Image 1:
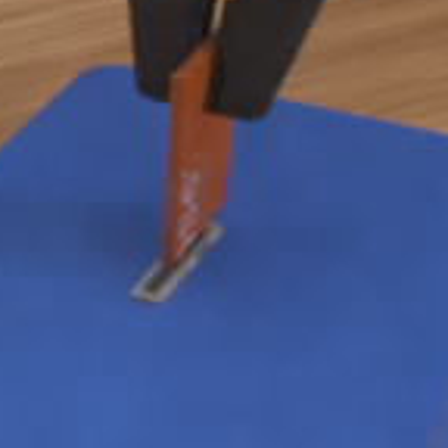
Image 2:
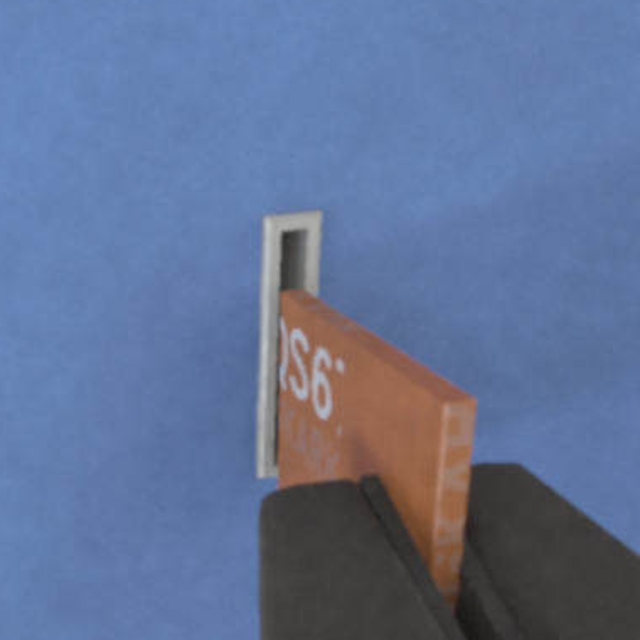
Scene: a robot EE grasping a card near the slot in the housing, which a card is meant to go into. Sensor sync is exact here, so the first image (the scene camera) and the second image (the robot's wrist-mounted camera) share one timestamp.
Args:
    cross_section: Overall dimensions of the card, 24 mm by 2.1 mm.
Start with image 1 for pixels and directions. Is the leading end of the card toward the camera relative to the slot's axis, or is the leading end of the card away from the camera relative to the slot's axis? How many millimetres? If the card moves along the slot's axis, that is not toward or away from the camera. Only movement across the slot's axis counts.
away, 4.4 mm

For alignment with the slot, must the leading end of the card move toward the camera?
yes

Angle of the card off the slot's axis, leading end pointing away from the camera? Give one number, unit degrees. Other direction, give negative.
+1

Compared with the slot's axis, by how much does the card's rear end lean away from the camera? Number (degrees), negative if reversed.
-1

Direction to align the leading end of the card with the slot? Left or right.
left

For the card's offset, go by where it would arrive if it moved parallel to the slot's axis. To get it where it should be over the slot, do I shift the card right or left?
left

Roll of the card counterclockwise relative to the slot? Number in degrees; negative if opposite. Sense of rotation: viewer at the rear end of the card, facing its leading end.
+1

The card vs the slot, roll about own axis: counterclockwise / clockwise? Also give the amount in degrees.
counterclockwise, 1 degree

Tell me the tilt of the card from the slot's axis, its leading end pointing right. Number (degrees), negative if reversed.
0
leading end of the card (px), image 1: (194,231)
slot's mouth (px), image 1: (177,256)
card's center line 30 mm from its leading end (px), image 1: (205,58)
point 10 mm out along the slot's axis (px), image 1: (180,200)
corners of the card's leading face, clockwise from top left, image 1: (213,197), (226,200), (173,267), (160,264)
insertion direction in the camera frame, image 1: [-0.06, 0.84, 0.54]
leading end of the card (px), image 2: (288,408)
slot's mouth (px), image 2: (289,353)
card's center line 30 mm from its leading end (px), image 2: (433,551)
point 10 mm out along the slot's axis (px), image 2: (329,387)
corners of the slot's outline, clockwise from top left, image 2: (280,231), (308,228), (297,463), (273,466)
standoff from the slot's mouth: 2.3 mm
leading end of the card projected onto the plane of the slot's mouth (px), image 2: (280,400)
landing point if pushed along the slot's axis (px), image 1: (193,244)

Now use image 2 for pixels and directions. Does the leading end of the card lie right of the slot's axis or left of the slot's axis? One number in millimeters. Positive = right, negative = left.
-0.3
